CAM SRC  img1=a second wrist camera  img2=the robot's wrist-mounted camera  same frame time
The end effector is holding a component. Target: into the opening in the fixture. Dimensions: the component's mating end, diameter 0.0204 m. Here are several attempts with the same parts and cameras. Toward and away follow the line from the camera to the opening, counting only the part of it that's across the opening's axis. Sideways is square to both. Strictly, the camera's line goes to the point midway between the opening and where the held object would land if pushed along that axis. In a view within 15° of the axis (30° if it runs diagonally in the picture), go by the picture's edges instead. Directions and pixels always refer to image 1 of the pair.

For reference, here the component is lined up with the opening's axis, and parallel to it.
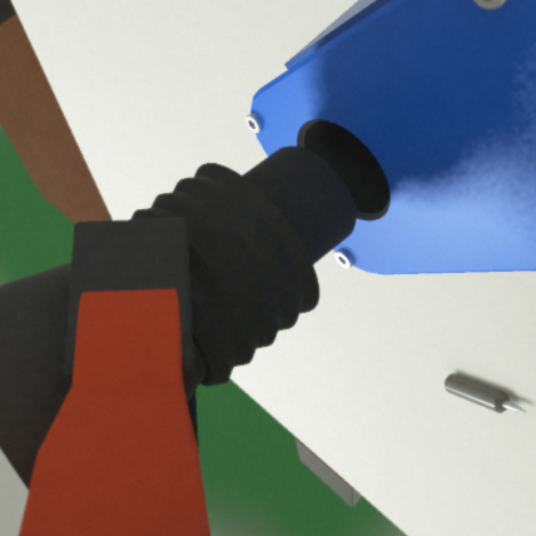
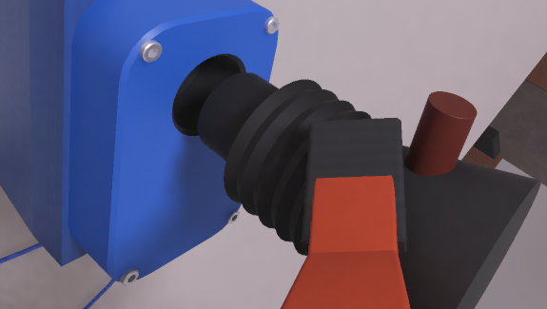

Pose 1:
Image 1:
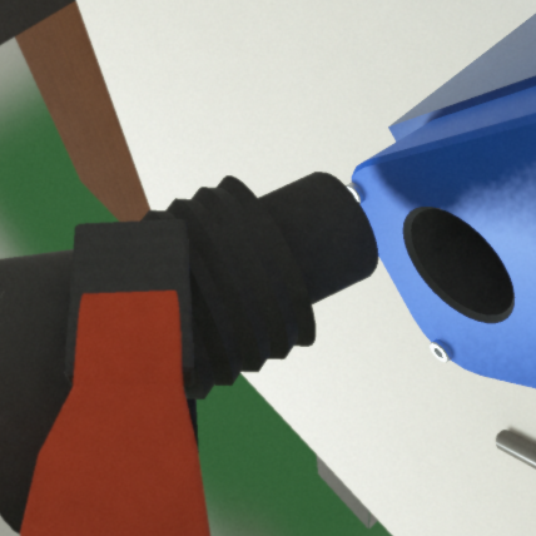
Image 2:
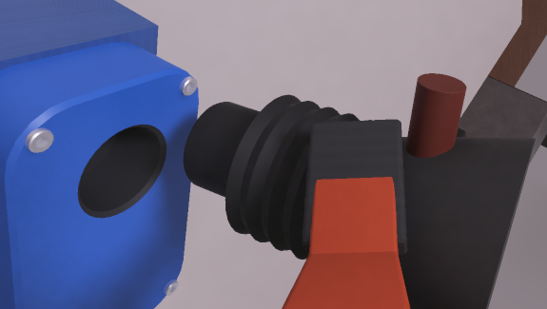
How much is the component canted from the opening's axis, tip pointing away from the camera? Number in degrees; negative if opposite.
-4
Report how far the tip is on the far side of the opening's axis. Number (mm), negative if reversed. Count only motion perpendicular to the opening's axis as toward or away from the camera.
2.1

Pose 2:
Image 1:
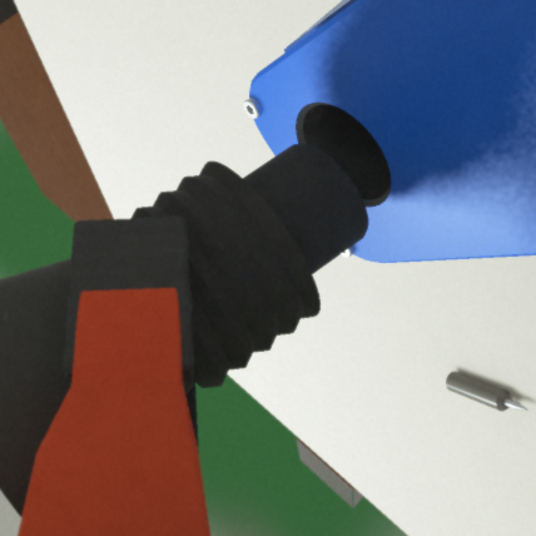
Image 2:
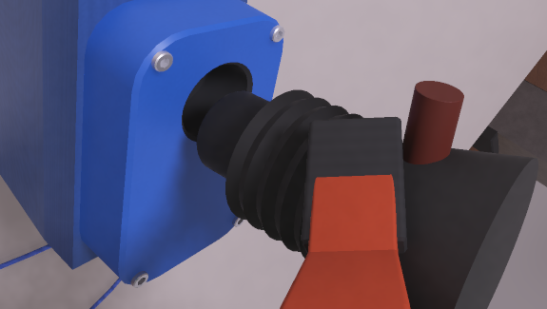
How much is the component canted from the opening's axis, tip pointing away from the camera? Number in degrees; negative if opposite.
-7
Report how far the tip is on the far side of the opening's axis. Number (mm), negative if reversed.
-1.8

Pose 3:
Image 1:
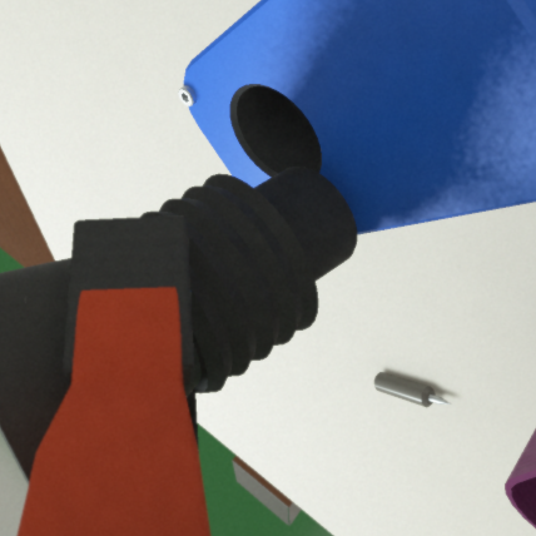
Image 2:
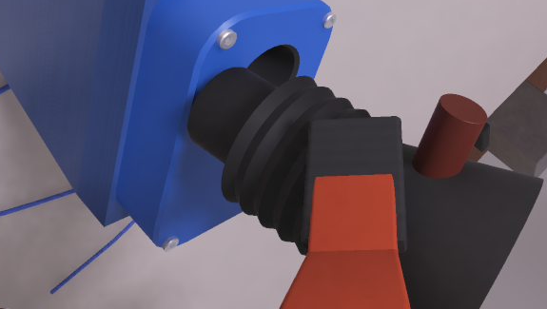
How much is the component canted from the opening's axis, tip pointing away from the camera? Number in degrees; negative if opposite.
-2

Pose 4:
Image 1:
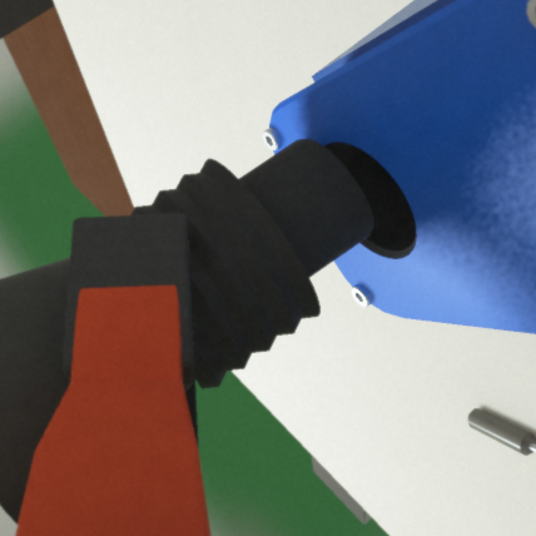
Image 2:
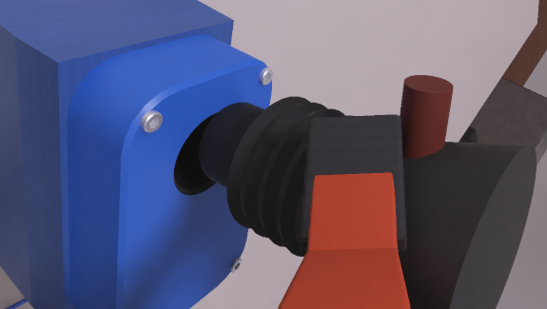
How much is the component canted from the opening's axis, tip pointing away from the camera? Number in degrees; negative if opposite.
-10
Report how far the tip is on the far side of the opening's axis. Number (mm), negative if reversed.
1.7

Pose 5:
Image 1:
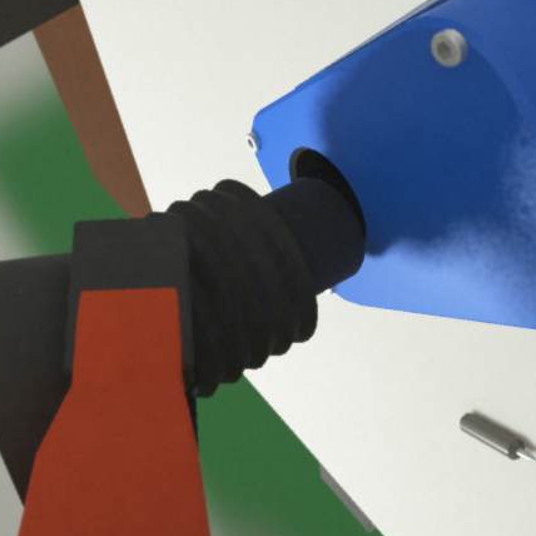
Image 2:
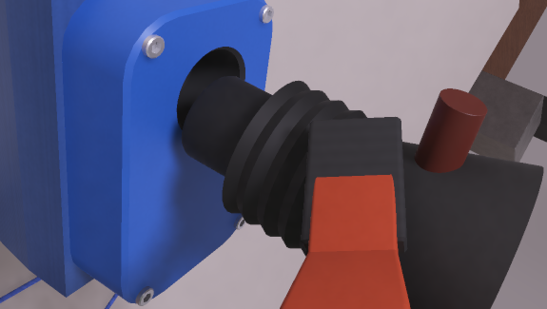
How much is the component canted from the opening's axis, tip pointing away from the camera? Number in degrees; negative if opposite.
6
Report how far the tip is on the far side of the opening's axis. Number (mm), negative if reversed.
-2.3
